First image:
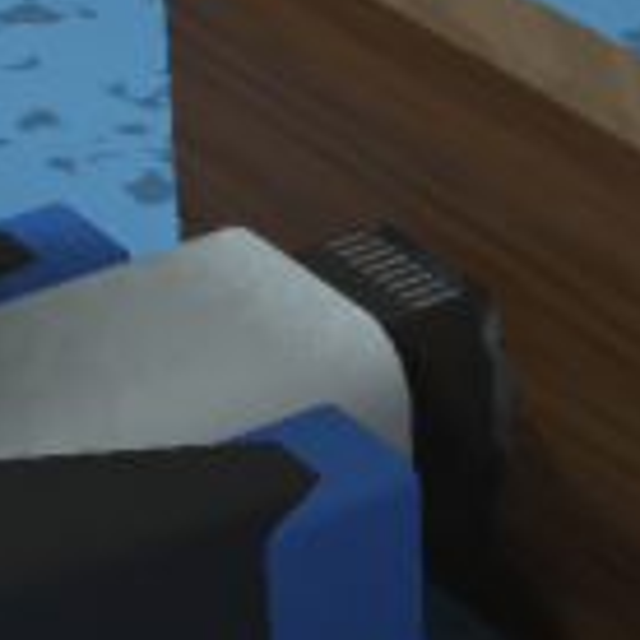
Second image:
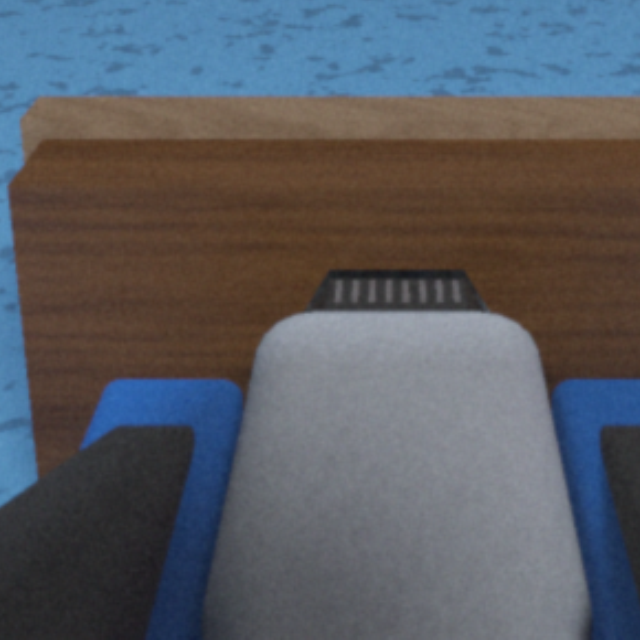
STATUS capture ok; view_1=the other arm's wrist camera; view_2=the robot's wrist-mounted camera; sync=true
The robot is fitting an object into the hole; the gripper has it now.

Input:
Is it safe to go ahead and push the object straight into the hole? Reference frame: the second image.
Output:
Yes. It's lined up and straight, so slide it straight in.
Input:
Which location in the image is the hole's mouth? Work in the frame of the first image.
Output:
(435, 329)
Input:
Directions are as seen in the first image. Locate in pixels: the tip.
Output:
(421, 334)
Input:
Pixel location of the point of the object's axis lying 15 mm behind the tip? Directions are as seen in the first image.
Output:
(229, 403)
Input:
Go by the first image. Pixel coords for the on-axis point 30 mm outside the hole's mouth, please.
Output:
(43, 469)
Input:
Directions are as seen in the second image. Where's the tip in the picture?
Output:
(397, 333)
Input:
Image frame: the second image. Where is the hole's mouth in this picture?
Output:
(396, 326)
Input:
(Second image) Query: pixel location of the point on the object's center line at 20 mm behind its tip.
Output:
(397, 495)
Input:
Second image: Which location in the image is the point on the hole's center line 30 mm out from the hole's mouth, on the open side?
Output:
(396, 594)
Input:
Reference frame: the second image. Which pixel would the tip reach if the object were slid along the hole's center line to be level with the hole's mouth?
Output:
(397, 325)
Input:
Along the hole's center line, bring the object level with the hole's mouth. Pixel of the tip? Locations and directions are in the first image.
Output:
(436, 329)
